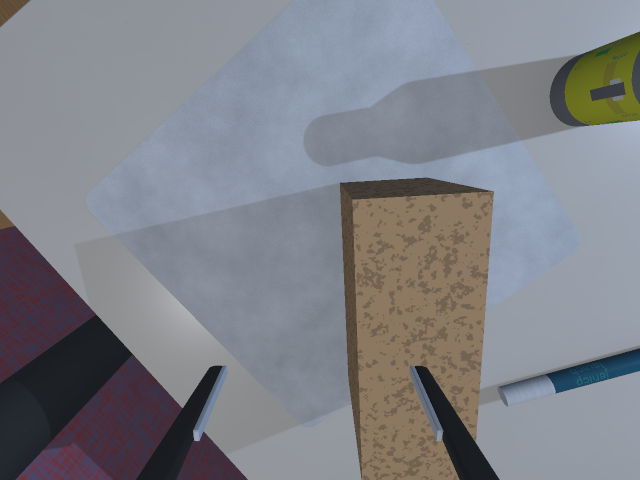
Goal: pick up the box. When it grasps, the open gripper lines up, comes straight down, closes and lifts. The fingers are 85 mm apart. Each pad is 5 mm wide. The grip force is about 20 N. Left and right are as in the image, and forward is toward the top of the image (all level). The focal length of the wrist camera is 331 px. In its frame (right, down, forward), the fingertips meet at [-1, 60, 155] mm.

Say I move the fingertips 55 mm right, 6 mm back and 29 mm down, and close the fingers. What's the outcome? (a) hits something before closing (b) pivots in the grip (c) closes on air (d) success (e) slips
d

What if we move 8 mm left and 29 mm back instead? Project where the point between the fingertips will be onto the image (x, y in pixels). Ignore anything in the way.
[301, 421]

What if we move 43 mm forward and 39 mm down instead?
[318, 256]
